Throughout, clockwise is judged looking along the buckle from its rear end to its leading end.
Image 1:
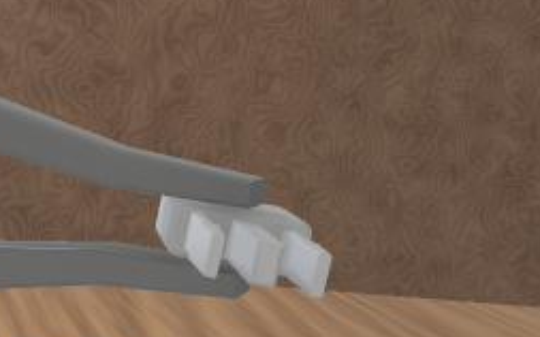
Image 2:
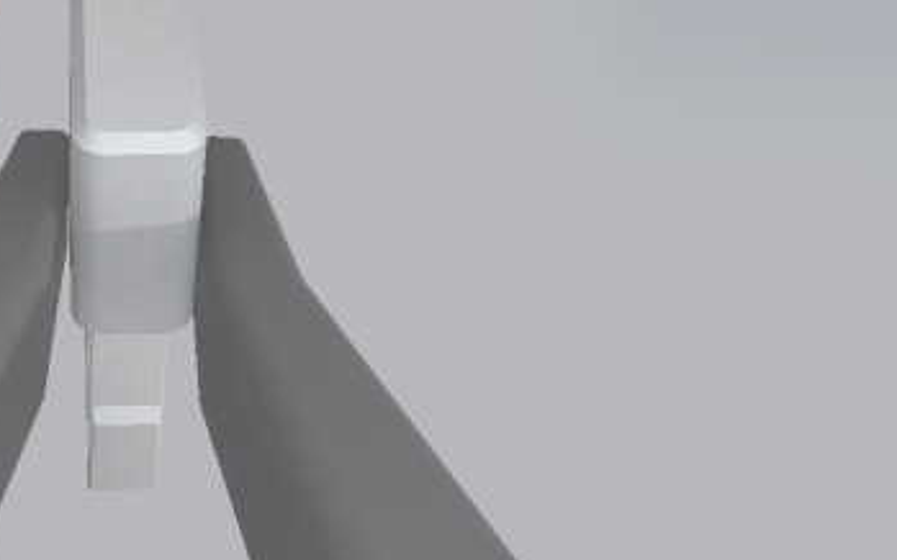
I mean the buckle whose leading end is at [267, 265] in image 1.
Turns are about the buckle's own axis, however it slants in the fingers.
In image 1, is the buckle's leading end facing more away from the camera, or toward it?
Toward
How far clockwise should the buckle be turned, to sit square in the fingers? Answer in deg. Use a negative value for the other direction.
4
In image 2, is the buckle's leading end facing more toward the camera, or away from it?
Away
